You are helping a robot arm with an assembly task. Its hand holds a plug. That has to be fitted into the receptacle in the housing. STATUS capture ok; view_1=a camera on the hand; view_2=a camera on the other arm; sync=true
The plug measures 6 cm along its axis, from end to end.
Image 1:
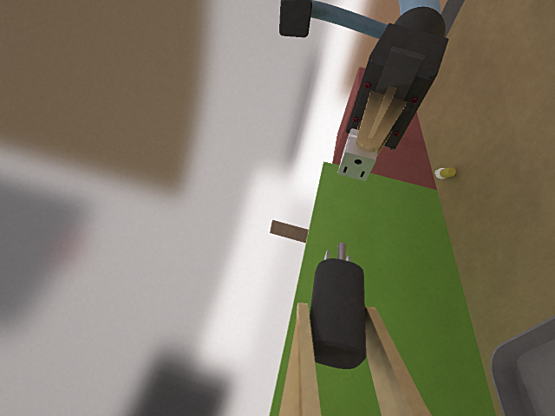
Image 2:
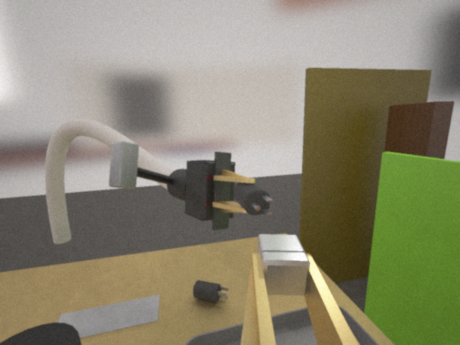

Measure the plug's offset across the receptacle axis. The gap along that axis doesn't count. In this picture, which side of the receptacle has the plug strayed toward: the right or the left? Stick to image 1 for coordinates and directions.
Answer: It has strayed toward the right.
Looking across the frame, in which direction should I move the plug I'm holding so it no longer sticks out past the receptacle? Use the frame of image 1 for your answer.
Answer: To the left.
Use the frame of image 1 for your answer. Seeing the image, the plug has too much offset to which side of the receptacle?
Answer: The right
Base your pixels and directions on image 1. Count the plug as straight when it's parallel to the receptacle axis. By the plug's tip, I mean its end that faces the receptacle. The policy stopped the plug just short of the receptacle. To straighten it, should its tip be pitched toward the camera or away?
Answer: Its tip should be pitched toward the camera.
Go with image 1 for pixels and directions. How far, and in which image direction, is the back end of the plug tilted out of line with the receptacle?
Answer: 7° to the right
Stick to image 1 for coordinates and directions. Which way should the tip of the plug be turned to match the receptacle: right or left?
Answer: Right
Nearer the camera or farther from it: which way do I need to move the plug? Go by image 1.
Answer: Nearer the camera.
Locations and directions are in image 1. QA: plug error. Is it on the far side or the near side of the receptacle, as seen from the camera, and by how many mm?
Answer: Far side, 1.0 mm
